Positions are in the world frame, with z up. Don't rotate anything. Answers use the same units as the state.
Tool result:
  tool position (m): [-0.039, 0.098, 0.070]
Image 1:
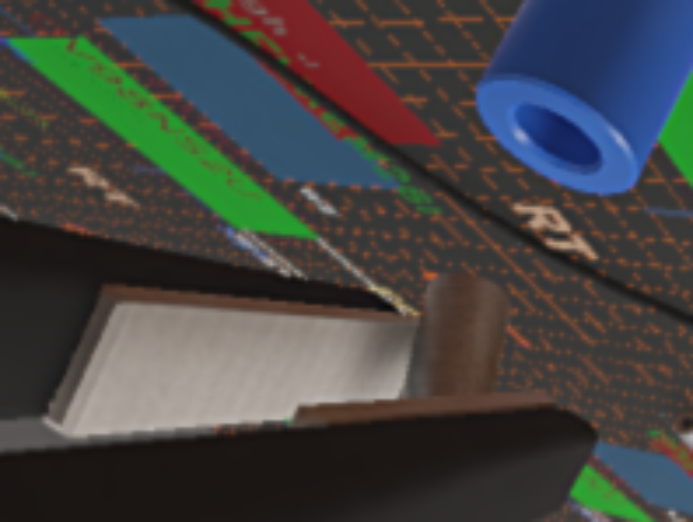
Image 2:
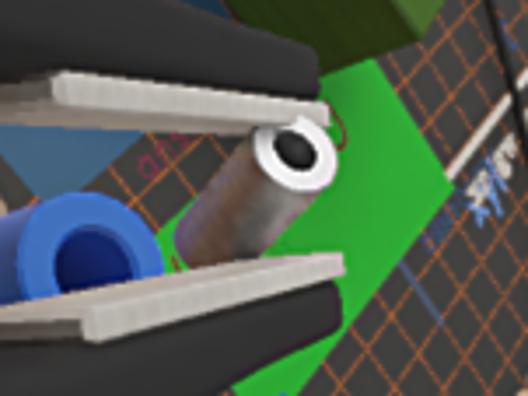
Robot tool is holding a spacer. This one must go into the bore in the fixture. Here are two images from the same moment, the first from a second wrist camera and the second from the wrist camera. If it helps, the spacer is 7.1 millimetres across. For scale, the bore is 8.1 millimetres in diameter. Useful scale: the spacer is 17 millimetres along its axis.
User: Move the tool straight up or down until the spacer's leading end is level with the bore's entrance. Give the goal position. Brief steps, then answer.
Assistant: Now at [-0.039, 0.098, 0.070]
Move by [0.000, 0.000, -0.016]
x: -0.039 + 0.000 = -0.039
y: 0.098 + 0.000 = 0.098
z: 0.070 - 0.016 = 0.054
=> [-0.039, 0.098, 0.054]

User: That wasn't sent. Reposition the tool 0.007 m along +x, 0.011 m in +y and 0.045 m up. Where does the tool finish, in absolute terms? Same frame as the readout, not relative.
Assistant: [-0.032, 0.109, 0.115]
